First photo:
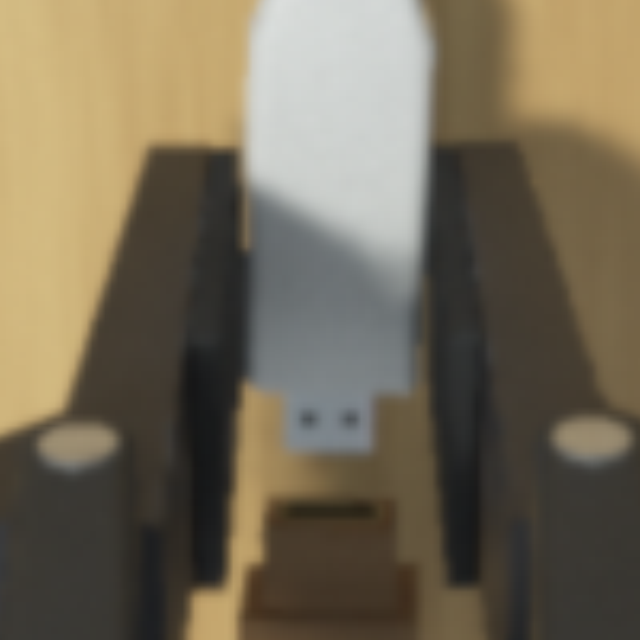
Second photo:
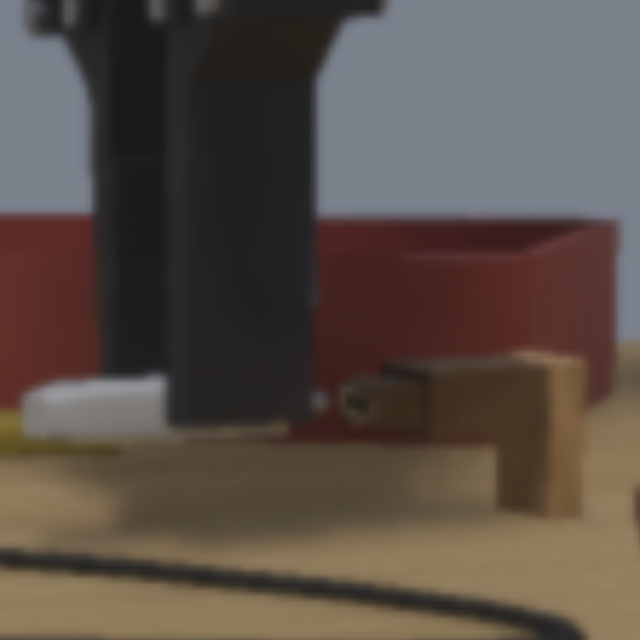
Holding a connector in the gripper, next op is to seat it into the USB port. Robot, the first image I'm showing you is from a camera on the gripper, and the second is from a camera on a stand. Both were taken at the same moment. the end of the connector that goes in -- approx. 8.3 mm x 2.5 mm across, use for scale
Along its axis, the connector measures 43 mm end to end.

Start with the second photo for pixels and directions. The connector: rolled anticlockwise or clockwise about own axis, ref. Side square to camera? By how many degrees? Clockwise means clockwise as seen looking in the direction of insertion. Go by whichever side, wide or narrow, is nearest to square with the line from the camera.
Can't tell exactly from this view: somewhere between 39° clockwise and 7° anticlockwise. A closer look or another angle would help.

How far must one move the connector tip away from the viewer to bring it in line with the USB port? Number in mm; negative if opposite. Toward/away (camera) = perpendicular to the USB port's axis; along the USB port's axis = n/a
0.2

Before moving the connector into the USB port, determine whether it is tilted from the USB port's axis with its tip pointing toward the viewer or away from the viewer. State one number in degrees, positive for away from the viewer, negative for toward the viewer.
-2

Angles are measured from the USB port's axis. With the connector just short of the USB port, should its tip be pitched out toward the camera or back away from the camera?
Back away from the camera

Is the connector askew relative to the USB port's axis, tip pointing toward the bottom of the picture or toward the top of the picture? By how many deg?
0°

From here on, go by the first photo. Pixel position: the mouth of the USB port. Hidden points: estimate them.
(330, 511)

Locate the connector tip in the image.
(328, 447)

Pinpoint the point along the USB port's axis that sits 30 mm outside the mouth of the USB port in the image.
(327, 189)

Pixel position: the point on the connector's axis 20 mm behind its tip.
(335, 231)

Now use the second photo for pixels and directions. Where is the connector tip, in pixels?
(315, 401)

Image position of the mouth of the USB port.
(356, 403)

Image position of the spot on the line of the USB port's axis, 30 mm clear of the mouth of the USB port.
(167, 414)

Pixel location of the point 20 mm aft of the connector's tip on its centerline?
(187, 408)

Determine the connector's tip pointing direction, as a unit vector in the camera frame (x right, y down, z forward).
[0.94, -0.10, 0.33]

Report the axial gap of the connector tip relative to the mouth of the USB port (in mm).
6.6 mm

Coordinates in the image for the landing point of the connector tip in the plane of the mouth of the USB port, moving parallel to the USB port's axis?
(356, 399)

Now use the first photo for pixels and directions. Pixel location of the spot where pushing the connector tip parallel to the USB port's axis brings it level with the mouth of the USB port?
(328, 515)

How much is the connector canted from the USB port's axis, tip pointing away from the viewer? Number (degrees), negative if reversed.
0
